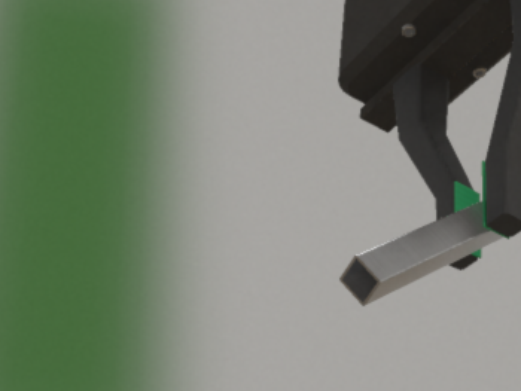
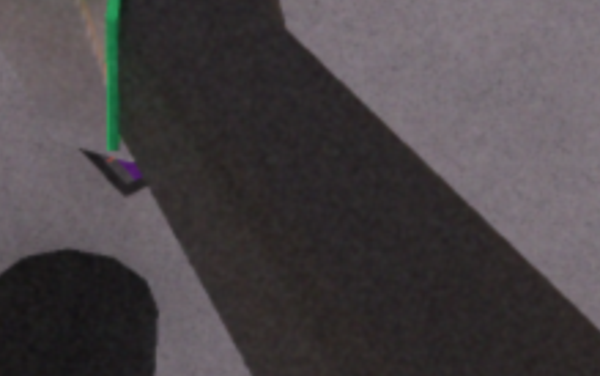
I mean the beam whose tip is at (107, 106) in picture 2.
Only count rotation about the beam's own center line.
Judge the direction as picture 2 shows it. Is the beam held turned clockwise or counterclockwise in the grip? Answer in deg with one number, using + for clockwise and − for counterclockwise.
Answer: 15
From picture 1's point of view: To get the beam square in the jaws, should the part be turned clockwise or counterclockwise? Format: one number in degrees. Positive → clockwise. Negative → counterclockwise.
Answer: 15
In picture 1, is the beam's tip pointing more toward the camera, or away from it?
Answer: Toward
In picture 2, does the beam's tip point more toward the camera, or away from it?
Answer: Away
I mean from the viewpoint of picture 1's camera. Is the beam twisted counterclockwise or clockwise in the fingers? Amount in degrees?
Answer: Counterclockwise, 15°
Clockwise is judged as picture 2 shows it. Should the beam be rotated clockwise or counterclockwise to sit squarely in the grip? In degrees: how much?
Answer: Counterclockwise, 15°
